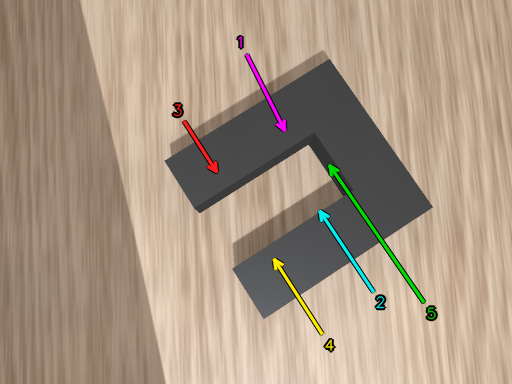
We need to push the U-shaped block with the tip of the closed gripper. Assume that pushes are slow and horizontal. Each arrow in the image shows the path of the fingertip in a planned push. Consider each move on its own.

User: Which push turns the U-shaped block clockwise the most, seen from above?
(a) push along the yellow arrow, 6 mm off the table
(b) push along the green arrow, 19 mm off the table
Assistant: (a)
